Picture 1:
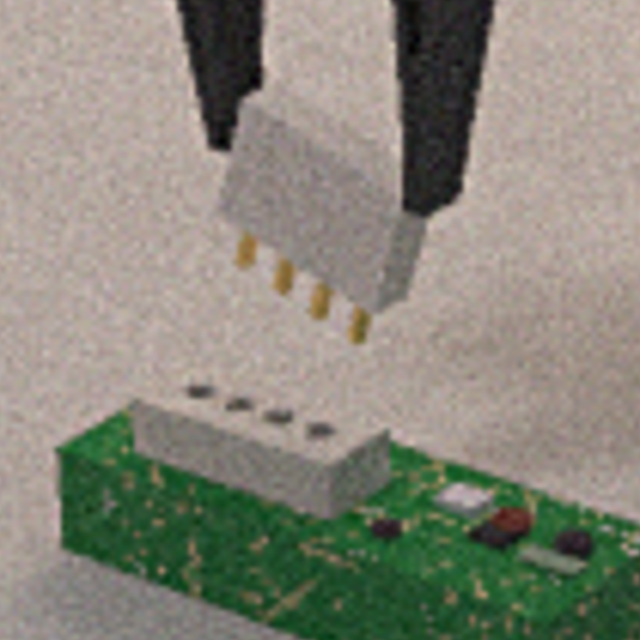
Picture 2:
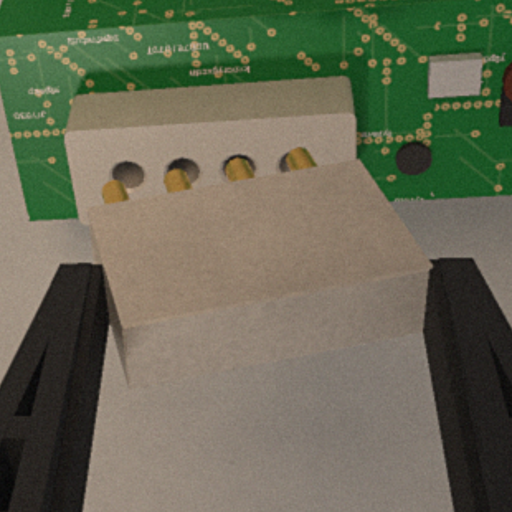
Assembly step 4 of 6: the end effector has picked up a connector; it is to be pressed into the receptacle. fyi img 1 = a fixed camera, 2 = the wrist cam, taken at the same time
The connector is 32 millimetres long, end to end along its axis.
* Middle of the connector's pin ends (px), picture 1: (299, 301)
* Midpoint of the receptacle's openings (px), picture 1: (259, 410)
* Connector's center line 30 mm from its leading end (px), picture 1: (338, 147)
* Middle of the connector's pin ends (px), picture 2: (206, 174)
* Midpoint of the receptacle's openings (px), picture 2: (211, 172)
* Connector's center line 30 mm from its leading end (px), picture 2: (275, 320)
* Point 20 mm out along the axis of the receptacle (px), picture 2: (206, 258)
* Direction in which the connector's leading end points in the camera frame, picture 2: [-0.18, -0.59, 0.79]
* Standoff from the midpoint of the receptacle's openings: 16 mm
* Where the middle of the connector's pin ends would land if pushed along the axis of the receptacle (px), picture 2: (209, 110)
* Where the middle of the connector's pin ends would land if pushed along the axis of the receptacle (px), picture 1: (301, 387)
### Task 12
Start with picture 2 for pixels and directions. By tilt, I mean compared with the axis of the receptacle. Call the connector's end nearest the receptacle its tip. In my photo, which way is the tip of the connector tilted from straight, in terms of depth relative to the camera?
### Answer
Away from the camera
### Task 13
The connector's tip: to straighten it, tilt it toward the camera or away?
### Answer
Toward, by 3°.
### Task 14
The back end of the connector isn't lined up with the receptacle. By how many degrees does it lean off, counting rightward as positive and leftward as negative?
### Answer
+16°
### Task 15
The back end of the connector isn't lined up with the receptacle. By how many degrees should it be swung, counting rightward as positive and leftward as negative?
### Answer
-16°
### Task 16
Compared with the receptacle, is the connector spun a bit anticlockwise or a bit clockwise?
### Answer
clockwise
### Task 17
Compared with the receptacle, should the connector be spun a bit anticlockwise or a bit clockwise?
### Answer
anticlockwise
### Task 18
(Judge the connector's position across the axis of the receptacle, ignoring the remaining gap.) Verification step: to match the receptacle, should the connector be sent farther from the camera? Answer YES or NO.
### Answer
YES
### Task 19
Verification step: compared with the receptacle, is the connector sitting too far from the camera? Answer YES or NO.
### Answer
NO
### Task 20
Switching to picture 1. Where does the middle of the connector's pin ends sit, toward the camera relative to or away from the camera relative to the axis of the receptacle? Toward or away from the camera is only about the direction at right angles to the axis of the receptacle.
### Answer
Away
